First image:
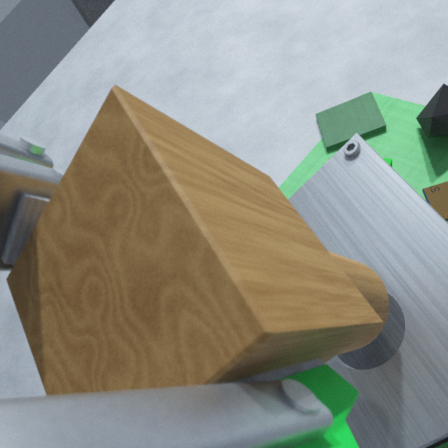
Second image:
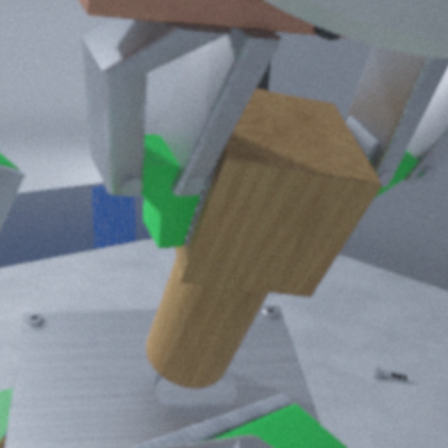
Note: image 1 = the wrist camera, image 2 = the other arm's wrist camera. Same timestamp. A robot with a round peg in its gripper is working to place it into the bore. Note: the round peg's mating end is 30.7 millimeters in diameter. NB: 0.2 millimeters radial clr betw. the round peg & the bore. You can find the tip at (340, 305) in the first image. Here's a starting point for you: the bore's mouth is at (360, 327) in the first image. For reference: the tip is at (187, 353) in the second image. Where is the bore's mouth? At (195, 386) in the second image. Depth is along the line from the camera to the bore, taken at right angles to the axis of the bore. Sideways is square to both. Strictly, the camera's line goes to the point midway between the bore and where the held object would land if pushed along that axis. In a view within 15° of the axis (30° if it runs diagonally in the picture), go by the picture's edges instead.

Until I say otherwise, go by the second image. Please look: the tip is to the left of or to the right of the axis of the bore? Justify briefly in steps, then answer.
Tip at (187, 353), bore at (195, 386)
Gap along the axis ≈ 16.8 mm
Pushed straight in, it lands at (183, 382)
Its miss has a component of 11.8 px left
Scale that way ≈ 2.62 px/mm
Offset = 11.8 / 2.62 = 4.5 mm
=> left
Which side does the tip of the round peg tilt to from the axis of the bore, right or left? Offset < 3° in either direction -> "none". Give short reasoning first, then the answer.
Tip at (187, 353)
50 mm back along its center line: (231, 252)
If it were straight, that would be at (198, 243)
The difference has a component of 33.9 px right
At about 3.36 px/mm, that's 33.9 / 3.36 = 10.1 mm
Its tail end leans asin(10.1 / 50) = 12° that way, so its tip points left
=> left
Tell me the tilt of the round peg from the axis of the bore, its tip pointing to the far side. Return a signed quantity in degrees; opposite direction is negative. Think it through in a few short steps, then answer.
If it were straight, the round peg would be seen about 42° from end-on
It's seen about 41° from end-on
Its tail end leans 42 - 41 = 1° to the near side, so its tip points to the far side
=> 1
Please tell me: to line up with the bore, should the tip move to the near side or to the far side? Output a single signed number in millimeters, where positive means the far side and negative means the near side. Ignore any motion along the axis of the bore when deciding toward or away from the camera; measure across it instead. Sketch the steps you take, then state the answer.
The second image: tip at (187, 353), bore at (195, 386)
The first image: tip at (340, 305), bore at (360, 327)
Let g be the gap along the axis, d the offset away from the second image's camera, and s the offset to the right in the second image
s ≈ -4.5 mm
In the second image it looks 11.4 mm out along the axis: 0.62 g + 0.78 d + 0.01 s = 11.4
In the first image it looks 8.5 mm out along the axis: 0.38 g - 0.63 d - 0.68 s = 8.5
Solving: g = 16.7 mm, d = 1.4 mm
=> -1.4
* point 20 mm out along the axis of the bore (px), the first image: (337, 317)
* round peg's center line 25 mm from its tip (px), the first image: (309, 304)
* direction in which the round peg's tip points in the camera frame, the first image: [0.58, 0.00, 0.81]
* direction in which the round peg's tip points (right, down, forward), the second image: [-0.21, 0.67, 0.72]
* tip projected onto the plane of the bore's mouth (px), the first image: (359, 314)
